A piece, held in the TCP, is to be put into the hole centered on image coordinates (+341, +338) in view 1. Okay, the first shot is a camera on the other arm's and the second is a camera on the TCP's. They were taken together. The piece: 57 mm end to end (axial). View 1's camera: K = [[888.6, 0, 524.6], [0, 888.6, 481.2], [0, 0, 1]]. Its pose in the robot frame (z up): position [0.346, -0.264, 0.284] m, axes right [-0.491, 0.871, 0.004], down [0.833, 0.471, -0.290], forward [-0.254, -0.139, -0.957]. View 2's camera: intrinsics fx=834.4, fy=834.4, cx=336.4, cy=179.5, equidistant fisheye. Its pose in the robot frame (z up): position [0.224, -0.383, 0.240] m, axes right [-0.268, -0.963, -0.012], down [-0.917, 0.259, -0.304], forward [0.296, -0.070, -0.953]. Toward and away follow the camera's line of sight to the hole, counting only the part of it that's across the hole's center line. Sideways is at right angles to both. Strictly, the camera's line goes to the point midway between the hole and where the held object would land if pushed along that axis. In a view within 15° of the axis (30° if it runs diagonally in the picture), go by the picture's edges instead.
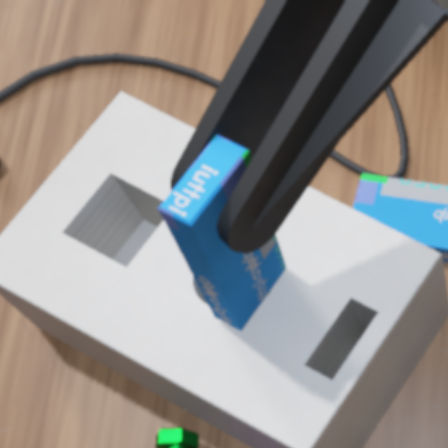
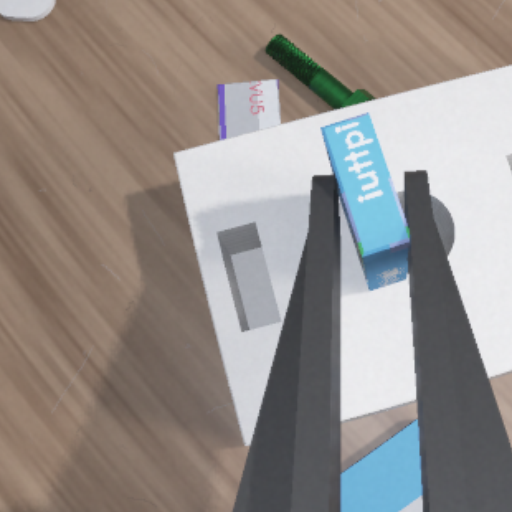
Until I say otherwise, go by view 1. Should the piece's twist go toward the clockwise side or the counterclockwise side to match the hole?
clockwise
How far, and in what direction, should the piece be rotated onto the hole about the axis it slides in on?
1.7 degrees clockwise
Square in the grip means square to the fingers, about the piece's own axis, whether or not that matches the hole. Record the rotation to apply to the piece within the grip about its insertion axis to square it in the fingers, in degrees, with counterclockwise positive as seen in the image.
-15.5°
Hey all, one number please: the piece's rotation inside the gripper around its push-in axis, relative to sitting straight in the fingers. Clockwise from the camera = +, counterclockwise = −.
-15.5°
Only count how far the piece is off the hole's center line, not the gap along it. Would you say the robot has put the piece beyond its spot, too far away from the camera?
Yes
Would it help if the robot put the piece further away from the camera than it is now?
No
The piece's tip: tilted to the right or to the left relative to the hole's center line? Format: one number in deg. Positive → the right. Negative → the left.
-4.4
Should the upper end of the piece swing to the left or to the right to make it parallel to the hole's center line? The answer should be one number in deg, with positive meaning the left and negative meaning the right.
4.4
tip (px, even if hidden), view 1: x=251, y=293
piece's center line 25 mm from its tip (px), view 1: x=233, y=248
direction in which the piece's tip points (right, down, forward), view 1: [-0.08, 0.30, 0.95]
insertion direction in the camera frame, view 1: [0.00, 0.29, 0.96]
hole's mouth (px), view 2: x=248, y=276
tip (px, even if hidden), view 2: x=372, y=237
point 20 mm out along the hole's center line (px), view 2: x=238, y=259
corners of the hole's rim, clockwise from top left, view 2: x=216, y=232, x=255, y=221, x=281, y=321, x=241, y=332
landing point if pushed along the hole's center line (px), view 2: x=371, y=238
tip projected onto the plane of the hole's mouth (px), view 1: x=252, y=294
